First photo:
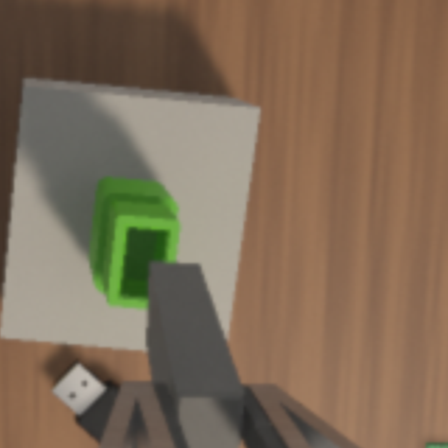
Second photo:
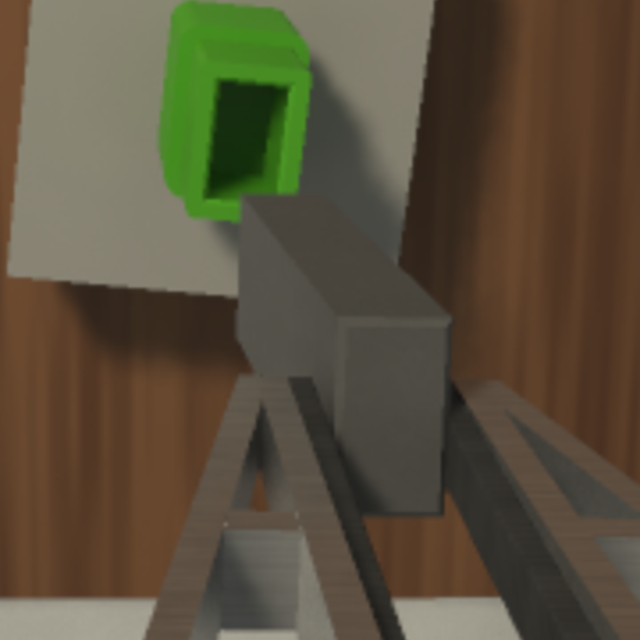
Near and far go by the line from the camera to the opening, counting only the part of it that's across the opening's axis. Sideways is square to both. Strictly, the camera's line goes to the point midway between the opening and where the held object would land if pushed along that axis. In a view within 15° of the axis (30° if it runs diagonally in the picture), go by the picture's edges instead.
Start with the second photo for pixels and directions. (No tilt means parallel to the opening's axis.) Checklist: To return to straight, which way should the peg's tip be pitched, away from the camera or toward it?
The tip should be pitched 3° toward the camera.

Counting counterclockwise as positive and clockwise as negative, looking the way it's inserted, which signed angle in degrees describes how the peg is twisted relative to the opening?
4°

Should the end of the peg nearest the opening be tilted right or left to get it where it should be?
right

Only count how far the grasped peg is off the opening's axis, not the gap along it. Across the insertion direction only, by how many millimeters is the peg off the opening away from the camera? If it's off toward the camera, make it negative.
+3 mm

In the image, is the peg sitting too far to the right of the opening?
No

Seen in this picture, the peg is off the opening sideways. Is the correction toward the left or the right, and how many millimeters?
Toward the right, 2 mm
